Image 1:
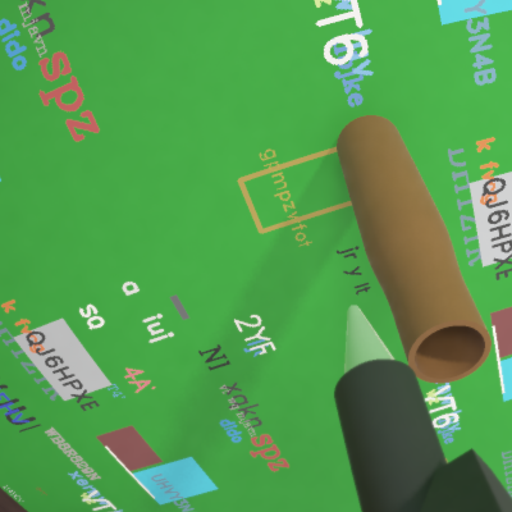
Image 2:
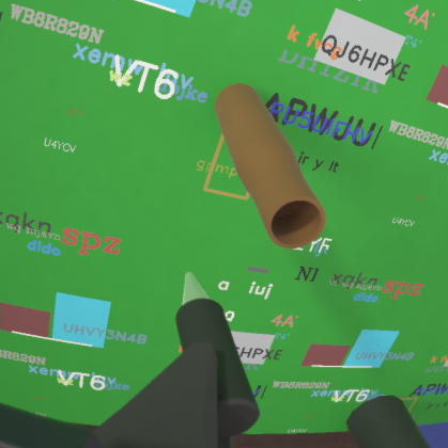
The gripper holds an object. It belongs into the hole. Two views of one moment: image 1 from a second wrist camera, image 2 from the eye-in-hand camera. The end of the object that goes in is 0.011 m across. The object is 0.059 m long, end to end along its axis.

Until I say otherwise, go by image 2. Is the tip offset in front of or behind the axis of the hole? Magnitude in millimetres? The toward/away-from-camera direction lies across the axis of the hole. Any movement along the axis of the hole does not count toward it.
in front, 5 mm
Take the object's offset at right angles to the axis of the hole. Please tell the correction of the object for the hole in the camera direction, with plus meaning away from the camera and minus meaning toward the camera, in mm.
+5 mm
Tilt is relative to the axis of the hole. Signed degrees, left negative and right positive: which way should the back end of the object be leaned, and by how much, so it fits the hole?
-2°
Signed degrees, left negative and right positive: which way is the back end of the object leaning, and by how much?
+2°
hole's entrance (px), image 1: [450, 353]
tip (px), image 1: [353, 309]
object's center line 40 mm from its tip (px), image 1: [402, 479]
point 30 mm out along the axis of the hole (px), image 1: [486, 444]
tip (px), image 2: [189, 274]
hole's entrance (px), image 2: [296, 223]
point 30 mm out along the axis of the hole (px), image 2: [323, 273]
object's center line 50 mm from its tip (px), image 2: [222, 392]
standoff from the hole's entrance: 15 mm
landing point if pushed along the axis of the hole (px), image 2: [184, 248]
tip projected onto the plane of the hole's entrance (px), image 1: [342, 265]
